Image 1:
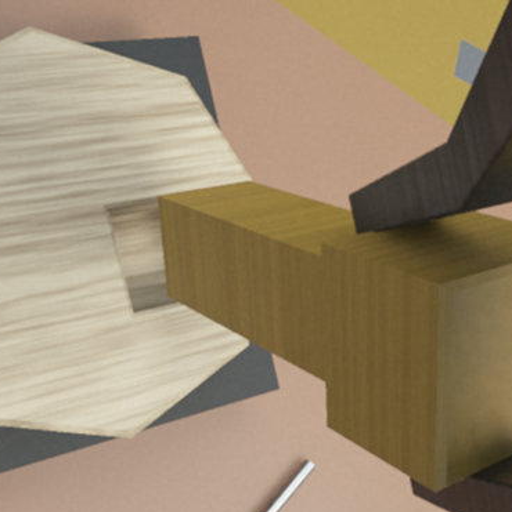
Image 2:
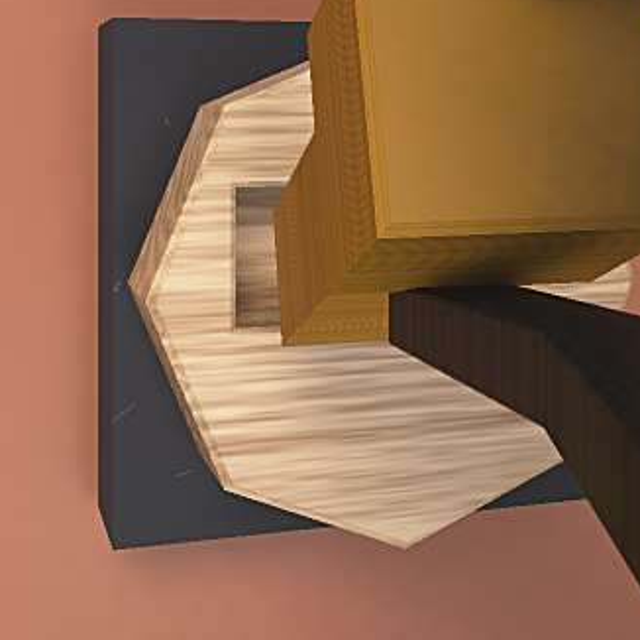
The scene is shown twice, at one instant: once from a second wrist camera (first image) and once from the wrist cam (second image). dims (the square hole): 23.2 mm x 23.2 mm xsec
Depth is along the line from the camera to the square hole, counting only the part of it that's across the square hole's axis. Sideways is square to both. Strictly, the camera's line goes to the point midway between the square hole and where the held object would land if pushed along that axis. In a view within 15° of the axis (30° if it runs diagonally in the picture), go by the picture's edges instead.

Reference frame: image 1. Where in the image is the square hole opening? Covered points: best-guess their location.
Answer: (172, 251)
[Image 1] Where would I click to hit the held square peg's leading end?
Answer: (208, 237)
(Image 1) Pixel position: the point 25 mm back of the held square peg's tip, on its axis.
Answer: (277, 266)
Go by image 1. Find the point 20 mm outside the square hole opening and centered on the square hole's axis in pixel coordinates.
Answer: (204, 240)
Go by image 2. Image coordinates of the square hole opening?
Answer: (304, 255)
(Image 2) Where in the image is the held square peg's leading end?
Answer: (344, 274)
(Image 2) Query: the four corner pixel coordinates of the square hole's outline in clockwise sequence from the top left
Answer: (236, 187), (370, 184), (370, 321), (236, 329)
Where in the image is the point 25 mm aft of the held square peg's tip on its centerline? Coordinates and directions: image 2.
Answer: (380, 233)
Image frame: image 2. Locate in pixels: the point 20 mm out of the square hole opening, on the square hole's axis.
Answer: (339, 270)
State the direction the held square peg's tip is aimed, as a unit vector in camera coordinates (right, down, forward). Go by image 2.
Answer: [-0.21, 0.34, 0.92]
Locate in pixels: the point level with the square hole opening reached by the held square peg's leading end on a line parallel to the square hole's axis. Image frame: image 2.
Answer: (305, 257)
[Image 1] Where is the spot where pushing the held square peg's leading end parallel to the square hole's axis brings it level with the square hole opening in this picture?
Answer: (171, 249)
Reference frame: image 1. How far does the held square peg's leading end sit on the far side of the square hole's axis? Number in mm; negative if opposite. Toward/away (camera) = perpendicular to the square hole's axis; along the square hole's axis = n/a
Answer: 0
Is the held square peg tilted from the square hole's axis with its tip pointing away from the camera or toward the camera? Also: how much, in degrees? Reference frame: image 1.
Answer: 3° toward
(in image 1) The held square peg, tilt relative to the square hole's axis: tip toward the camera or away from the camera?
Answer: toward
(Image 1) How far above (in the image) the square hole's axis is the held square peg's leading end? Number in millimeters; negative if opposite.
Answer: 0
